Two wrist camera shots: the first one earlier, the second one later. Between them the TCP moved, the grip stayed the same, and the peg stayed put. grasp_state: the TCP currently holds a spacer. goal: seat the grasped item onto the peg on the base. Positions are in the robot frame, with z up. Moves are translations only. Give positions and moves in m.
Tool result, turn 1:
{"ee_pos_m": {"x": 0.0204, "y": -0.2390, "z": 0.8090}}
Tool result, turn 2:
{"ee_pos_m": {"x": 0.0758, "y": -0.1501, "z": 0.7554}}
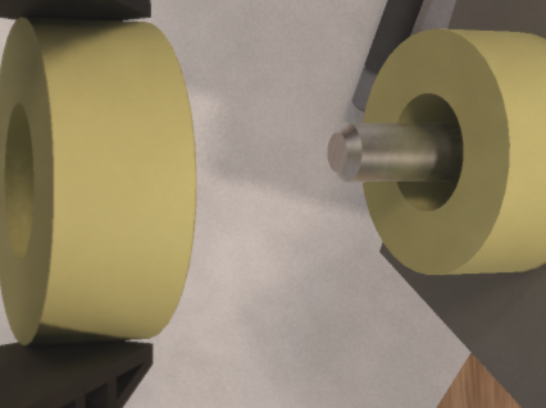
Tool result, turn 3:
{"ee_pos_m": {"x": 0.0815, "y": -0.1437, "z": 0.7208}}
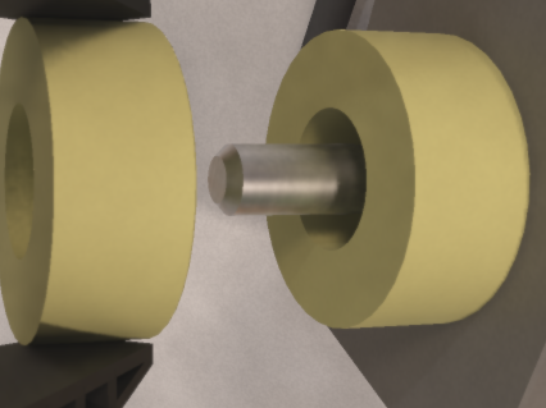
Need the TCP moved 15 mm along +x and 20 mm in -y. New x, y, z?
{"x": 0.0965, "y": -0.1637, "z": 0.7208}
